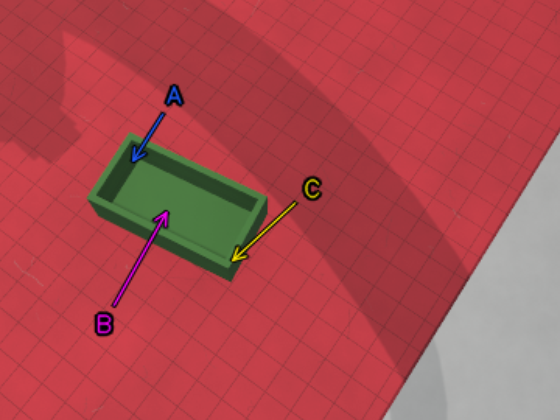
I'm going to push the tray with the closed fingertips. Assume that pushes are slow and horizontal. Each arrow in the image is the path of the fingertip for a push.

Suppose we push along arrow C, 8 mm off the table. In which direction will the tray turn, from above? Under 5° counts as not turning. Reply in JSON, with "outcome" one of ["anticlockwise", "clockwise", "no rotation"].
{"outcome": "clockwise"}
